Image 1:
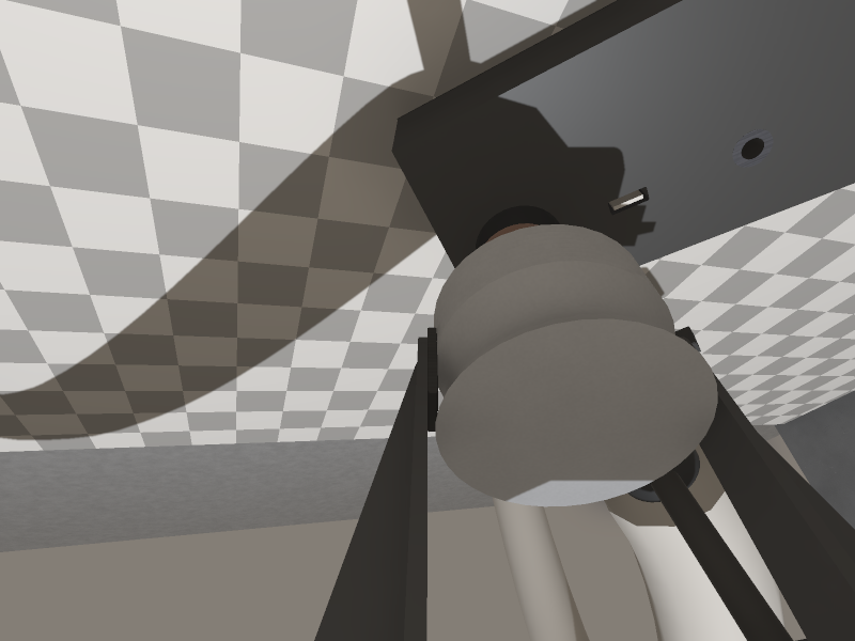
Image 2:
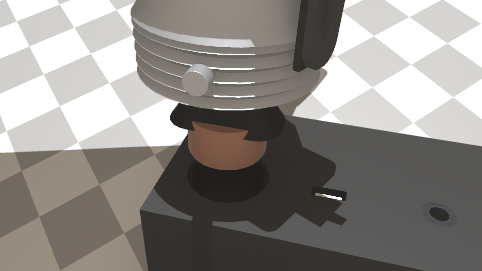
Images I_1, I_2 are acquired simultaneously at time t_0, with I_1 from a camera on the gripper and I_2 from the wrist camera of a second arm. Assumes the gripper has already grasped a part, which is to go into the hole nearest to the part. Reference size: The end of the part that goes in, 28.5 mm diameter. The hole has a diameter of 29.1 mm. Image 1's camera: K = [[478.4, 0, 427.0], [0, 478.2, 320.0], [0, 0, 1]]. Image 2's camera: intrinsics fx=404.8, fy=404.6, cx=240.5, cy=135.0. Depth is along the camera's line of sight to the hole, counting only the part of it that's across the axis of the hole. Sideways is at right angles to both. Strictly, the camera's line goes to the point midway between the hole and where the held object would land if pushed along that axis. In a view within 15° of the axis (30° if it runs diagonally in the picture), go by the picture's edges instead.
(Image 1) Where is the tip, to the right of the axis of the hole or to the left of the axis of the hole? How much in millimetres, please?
Left, 1 mm
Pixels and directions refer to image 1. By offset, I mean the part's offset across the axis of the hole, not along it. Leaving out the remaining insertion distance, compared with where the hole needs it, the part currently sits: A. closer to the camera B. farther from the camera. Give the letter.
A
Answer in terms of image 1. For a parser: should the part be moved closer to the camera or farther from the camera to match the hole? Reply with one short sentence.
It should be moved farther from the camera.
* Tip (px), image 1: (520, 261)
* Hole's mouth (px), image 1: (519, 247)
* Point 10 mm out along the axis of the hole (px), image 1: (524, 261)
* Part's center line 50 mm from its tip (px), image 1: (551, 362)
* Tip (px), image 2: (227, 146)
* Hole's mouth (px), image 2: (228, 174)
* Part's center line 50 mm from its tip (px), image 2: (230, 11)
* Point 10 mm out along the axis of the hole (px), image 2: (228, 153)
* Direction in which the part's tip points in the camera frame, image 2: [-0.04, 0.82, 0.57]
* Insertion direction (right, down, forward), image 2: [-0.04, 0.82, 0.57]
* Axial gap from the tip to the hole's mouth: 12 mm
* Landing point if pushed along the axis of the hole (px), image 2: (226, 170)
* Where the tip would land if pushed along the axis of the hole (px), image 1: (515, 244)
